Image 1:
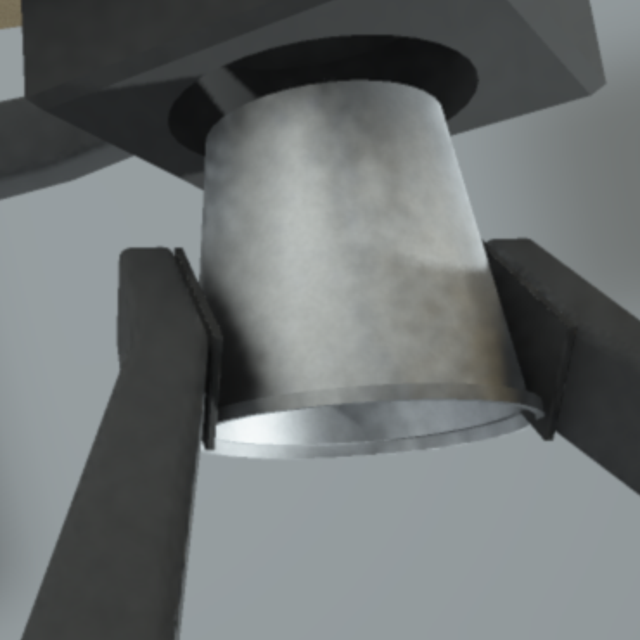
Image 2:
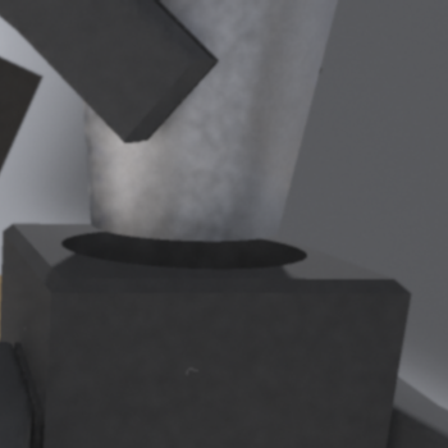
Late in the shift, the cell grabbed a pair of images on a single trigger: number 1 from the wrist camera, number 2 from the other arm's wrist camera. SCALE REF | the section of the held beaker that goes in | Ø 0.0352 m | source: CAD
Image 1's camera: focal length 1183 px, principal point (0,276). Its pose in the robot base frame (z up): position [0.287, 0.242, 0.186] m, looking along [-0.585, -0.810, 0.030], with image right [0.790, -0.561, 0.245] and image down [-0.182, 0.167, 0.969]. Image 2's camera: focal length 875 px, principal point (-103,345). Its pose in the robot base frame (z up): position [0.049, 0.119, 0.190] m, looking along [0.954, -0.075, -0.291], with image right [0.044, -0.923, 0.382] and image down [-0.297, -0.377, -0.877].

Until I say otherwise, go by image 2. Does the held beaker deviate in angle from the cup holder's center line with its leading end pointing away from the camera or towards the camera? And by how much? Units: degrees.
0°
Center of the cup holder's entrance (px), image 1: (318,108)
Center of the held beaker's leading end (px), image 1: (321,132)
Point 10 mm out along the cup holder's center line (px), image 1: (325,168)
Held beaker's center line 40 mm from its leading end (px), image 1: (351,387)
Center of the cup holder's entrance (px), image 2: (179,247)
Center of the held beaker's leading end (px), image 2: (181,226)
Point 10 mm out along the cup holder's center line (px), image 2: (184,196)
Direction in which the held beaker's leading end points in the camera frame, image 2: [0.00, 0.96, 0.28]
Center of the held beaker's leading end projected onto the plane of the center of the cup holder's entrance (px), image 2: (179,247)
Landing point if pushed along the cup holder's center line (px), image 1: (318,108)
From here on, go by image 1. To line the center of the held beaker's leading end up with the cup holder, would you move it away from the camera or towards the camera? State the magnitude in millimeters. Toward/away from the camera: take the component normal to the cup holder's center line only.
Towards, 0.1 mm
